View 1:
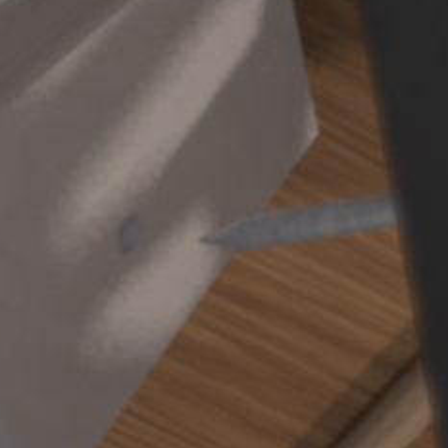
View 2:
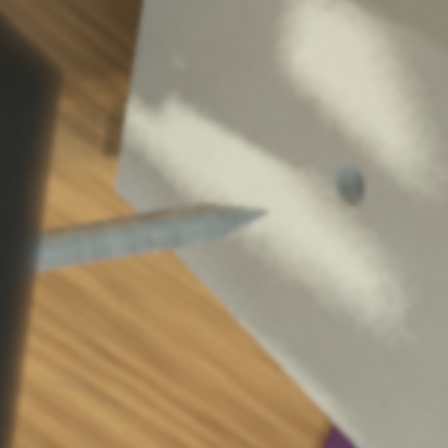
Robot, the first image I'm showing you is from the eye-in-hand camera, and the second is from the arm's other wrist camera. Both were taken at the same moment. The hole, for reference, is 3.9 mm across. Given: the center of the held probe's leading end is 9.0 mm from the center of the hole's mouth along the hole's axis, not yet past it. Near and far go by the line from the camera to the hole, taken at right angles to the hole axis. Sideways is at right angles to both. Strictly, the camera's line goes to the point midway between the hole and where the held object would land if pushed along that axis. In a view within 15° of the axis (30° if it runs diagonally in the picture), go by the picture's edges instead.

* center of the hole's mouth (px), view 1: (129, 233)
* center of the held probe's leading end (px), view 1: (201, 240)
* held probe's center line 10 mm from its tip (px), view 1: (294, 225)
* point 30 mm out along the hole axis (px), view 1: (416, 226)
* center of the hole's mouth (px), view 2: (349, 184)
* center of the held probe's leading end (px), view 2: (266, 211)
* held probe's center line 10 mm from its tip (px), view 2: (155, 231)
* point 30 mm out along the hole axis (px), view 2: (25, 192)
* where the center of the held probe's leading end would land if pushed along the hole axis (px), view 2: (366, 209)
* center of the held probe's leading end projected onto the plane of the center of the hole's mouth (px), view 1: (112, 242)
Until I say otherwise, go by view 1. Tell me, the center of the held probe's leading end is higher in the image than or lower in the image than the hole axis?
lower
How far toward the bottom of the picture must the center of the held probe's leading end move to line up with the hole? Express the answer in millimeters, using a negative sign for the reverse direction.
-0.8
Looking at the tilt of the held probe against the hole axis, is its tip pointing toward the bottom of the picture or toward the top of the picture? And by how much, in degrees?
7° down
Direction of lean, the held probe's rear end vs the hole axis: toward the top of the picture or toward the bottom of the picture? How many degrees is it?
7° up
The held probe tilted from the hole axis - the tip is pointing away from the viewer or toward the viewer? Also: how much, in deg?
7° away
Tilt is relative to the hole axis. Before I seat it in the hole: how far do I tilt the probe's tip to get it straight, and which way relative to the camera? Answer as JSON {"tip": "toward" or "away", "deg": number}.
{"tip": "toward", "deg": 7}
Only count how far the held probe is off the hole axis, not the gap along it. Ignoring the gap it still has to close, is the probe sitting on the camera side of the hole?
Yes
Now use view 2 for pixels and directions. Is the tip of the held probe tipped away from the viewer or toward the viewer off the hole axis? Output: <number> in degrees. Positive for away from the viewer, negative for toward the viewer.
-5
